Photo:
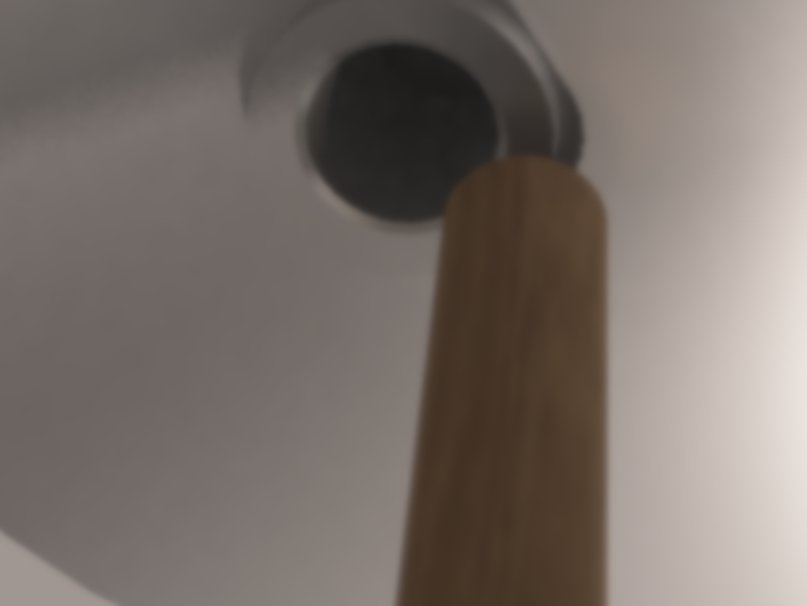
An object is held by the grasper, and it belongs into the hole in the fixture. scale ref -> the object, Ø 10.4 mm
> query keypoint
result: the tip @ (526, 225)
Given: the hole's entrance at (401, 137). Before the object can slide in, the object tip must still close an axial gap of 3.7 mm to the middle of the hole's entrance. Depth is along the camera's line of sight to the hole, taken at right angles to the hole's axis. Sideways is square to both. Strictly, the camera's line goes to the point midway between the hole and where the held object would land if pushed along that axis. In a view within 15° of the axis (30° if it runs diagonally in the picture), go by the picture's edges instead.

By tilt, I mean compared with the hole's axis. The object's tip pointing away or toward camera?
toward
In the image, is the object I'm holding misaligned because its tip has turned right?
No
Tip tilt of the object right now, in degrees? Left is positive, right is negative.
+6.4°
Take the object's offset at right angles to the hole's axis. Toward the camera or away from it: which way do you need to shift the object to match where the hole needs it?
Toward
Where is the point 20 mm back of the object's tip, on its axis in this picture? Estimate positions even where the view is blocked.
(514, 415)
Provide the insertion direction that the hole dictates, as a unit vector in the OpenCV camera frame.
[-0.06, -0.36, 0.93]
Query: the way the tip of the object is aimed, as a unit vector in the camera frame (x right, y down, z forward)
[-0.11, -0.51, 0.85]
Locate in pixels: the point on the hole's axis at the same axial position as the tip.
(392, 157)
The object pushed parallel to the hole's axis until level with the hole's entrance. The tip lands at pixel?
(531, 204)
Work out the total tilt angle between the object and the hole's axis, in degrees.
10.2°
